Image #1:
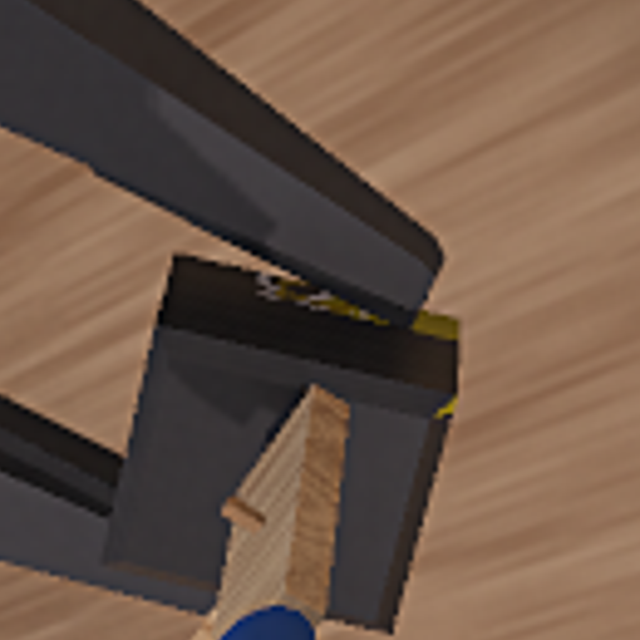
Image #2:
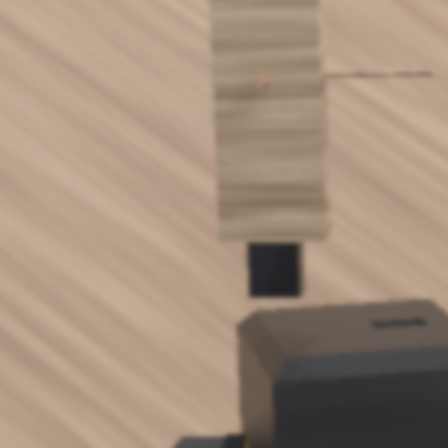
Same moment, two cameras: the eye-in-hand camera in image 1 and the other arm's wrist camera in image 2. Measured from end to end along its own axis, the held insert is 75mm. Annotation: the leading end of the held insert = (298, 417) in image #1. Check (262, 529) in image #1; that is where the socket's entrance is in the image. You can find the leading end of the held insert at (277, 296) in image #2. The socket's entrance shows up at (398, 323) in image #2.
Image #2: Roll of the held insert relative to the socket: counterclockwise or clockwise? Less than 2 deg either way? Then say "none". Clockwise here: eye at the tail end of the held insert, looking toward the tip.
Clockwise
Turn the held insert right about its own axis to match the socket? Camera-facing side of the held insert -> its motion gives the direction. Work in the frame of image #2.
Yes
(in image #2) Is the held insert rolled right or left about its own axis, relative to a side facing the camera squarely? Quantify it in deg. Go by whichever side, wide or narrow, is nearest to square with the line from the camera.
Left, 11.8 deg
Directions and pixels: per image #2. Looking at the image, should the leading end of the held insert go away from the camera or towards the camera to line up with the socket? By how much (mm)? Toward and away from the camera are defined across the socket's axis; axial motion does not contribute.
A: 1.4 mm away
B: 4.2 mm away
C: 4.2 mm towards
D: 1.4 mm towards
A
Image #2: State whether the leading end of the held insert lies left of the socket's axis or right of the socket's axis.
Left
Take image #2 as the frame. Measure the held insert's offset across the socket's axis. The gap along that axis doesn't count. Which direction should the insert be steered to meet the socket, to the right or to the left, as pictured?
It should be steered to the right.
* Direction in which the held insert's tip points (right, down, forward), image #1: [0.10, -0.38, 0.92]
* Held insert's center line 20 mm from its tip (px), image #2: (269, 65)
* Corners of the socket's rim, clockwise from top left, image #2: (368, 321), (421, 318), (429, 324), (375, 328)
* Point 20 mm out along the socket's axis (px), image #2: (392, 95)
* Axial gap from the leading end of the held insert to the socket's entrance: 3.0 mm
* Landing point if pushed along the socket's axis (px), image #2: (278, 330)
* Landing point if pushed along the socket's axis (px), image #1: (301, 399)
